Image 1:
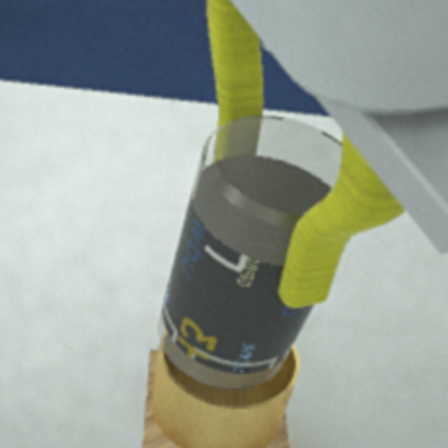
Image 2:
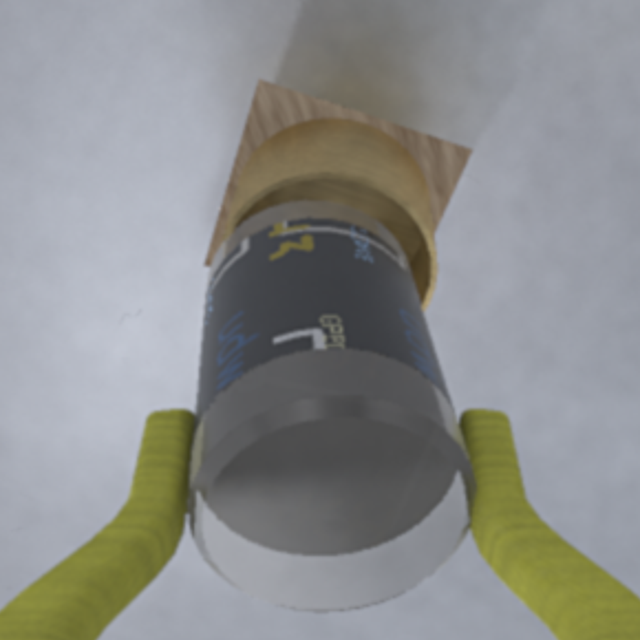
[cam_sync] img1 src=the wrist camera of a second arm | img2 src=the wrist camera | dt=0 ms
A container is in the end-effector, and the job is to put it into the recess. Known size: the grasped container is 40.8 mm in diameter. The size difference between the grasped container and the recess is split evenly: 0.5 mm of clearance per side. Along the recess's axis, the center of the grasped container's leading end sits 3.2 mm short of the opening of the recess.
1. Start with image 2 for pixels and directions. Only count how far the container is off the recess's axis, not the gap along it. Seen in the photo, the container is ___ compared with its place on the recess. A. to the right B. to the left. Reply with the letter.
B
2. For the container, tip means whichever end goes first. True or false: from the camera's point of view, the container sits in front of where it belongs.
False
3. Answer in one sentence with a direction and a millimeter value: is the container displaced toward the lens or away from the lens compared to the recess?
It is displaced 2 mm away from the lens.
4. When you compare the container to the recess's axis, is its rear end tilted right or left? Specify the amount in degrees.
right, 6°
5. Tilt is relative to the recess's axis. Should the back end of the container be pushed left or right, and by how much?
Left, 6°
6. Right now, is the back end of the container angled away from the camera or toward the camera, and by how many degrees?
Toward the camera, 3 degrees
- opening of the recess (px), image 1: (229, 353)
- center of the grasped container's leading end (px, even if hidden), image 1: (221, 338)
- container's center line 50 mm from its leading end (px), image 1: (270, 213)
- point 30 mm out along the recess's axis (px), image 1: (248, 279)
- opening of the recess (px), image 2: (327, 272)
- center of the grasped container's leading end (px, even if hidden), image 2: (309, 289)
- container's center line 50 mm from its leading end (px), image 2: (327, 452)
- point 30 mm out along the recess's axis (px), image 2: (321, 363)
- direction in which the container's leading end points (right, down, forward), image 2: [-0.08, -0.52, 0.85]
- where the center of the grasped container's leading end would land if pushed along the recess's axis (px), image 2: (310, 280)
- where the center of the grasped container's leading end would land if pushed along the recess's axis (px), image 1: (219, 346)
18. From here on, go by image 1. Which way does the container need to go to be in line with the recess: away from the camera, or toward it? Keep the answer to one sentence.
It needs to go toward the camera.
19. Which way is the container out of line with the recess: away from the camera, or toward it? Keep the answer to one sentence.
It is out of line away from the camera.
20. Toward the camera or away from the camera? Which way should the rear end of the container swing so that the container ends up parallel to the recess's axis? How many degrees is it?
away, 4°
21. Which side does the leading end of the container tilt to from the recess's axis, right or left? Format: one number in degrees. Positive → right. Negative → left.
-6
